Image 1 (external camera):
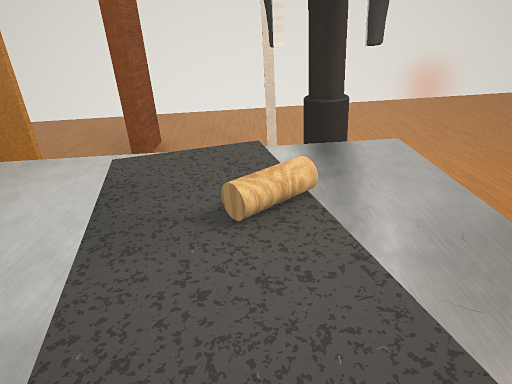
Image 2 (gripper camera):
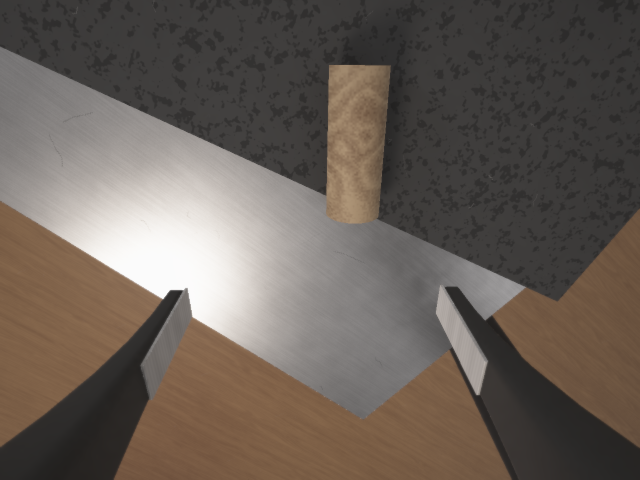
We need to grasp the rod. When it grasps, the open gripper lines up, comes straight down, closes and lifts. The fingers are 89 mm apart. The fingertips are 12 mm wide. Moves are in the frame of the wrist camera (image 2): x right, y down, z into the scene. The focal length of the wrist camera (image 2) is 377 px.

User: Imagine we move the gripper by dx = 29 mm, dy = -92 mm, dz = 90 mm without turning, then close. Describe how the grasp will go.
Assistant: It's held firmly, and lifts cleanly.

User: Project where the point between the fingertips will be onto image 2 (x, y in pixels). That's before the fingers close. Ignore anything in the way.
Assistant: (365, 122)

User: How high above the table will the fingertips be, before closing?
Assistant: 11 mm

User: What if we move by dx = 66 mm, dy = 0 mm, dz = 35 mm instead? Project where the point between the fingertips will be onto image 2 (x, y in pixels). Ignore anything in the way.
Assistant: (460, 287)

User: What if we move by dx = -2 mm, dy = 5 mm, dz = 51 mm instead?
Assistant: (313, 293)

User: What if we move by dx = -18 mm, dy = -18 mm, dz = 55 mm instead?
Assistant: (280, 247)

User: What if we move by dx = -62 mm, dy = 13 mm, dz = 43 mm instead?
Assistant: (186, 312)

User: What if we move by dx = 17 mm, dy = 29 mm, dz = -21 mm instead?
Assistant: (369, 406)

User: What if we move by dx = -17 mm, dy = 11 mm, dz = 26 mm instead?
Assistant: (276, 315)

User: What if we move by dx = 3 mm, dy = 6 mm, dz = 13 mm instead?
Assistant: (322, 311)

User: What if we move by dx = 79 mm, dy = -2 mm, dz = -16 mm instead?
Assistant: (564, 303)
